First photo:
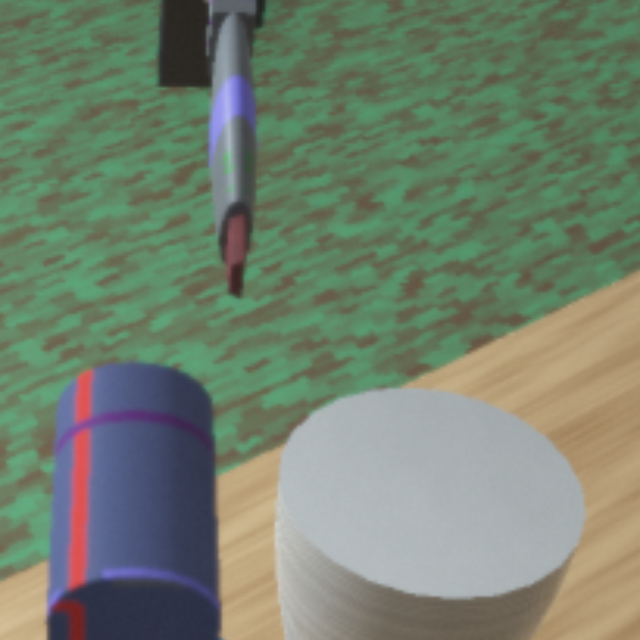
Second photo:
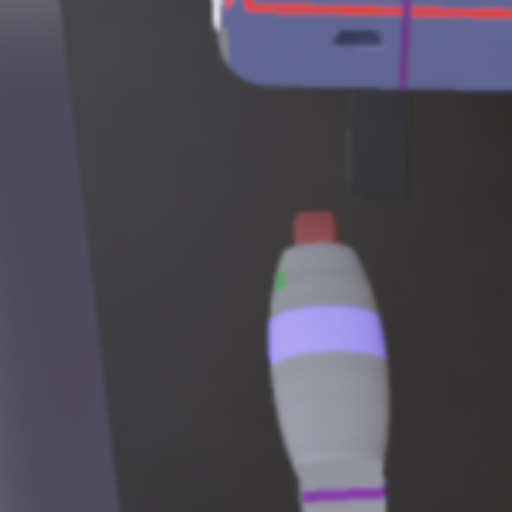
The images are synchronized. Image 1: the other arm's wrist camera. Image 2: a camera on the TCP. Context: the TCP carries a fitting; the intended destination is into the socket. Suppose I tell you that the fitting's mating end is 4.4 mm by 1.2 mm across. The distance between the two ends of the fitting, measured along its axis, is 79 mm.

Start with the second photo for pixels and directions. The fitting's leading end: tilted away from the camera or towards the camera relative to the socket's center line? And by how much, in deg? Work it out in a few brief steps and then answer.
Leading end at x=315, y=216
30 mm back along its center line: x=336, y=437
If it were straight, that would be at x=315, y=430
The difference has a component of 7.1 px away from the camera
At about 8.08 px/mm, that's 7.1 / 8.08 = 0.9 mm
Its rear end leans asin(0.9 / 30) = 2° that way, so its leading end points towards the camera
=> Towards, 2°
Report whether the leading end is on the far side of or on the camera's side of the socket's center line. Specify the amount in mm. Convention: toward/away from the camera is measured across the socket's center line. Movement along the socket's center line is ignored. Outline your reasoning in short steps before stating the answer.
The second photo: leading end at x=315, y=216, socket at x=358, y=39
The first photo: leading end at x=236, y=280, socket at x=128, y=496
Let g be the gap along the axis, d the offset away from the second photo's camera, and s the offset to the right in the second photo
s ≈ -4.8 mm
In the second photo it looks 16.5 mm out along the axis: 0.51 g + 0.86 d + 0.02 s = 16.5
In the first photo it looks 17.3 mm out along the axis: 0.78 g - 0.03 d - 0.62 s = 17.3
Solving: g = 18.7 mm, d = 8.2 mm
=> Far side, 8.2 mm
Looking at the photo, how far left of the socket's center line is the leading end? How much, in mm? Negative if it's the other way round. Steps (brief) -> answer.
Leading end at x=315, y=216, socket at x=358, y=39
Gap along the axis ≈ 18.6 mm
Pushed straight in, it lands at x=314, y=108
Its miss has a component of 45.7 px left
Scale that way ≈ 9.47 px/mm
Offset = 45.7 / 9.47 = 4.8 mm
=> 4.8
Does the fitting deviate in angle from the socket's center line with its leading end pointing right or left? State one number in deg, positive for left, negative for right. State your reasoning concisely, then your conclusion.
Leading end at x=315, y=216
30 mm back along its center line: x=336, y=437
If it were straight, that would be at x=315, y=430
The difference has a component of 20.3 px right
At about 11.48 px/mm, that's 20.3 / 11.48 = 1.8 mm
Its rear end leans asin(1.8 / 30) = 3° that way, so its leading end points left
=> 3
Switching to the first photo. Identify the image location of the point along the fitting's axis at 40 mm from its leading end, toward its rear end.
x=230, y=16
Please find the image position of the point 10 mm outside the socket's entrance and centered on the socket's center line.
x=129, y=396
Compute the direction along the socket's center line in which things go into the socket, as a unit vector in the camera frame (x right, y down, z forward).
[-0.02, 0.76, -0.65]
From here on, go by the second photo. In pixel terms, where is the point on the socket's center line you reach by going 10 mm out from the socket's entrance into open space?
x=361, y=94
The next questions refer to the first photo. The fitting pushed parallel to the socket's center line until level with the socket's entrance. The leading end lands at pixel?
x=246, y=459
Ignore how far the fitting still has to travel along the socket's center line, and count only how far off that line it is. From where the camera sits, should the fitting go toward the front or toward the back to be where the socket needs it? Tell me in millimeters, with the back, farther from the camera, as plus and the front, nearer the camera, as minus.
+4.0 mm
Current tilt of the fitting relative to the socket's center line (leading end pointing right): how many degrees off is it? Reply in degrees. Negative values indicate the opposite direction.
-1
